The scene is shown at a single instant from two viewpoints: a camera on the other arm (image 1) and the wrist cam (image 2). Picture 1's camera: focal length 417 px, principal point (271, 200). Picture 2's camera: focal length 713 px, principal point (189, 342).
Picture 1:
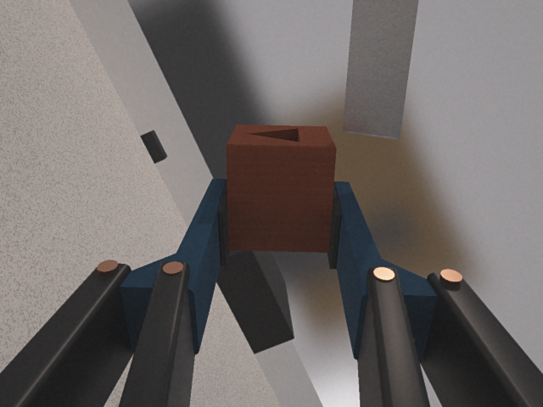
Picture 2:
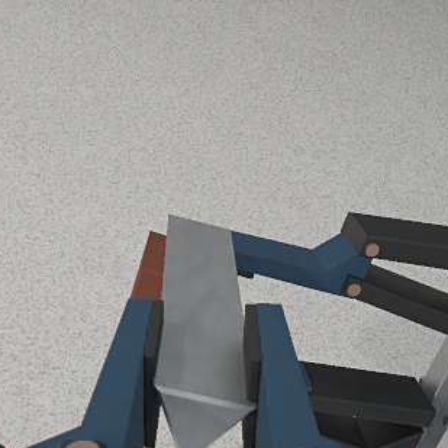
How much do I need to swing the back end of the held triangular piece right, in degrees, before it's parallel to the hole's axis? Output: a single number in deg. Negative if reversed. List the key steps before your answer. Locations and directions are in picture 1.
Tip at (374, 132)
30 mm back along its center line: (385, 37)
If it were straight, that would be at (385, 37)
The difference has a component of 0.0 px right
At about 3.31 px/mm, that's 0.0 / 3.31 = 0.0 mm
Its back end leans asin(0.0 / 30) = 0° that way
=> 0
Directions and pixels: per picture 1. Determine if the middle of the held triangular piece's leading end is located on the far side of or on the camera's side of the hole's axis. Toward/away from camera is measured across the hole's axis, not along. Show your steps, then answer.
Picture 1: tip at (374, 132), hole at (281, 134)
Picture 2: tip at (194, 237), hole at (172, 328)
Let g be the gap along the axis, d the offset away from picture 1's camera, and s the offset to the right in picture 1
s ≈ 31.0 mm
In picture 1 it looks 1.2 mm out along the axis: 0.98 g + 0.22 d - 0.02 s = 1.2
In picture 2 it looks 3.8 mm across the axis (right is positive): -0.95 d + 0.3 s = 3.8
Solving: g = 0.6 mm, d = 5.8 mm
=> far side
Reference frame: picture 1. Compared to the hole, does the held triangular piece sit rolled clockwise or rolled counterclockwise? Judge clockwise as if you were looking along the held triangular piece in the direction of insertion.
counterclockwise
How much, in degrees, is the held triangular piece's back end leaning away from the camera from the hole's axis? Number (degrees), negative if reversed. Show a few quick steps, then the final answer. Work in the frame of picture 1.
If it were straight, the held triangular piece would be seen about 78° from end-on
It's seen about 76° from end-on
Its back end leans 78 - 76 = 2° towards the camera, so its tip points away from the camera
=> -2
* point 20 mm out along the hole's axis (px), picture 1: (283, 72)
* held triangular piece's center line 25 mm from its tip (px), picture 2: (195, 270)
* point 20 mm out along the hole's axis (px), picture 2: (169, 358)
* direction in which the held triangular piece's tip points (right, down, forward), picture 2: [0.00, -0.48, 0.88]
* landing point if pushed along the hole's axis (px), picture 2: (194, 237)
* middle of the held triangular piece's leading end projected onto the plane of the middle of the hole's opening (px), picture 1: (374, 134)
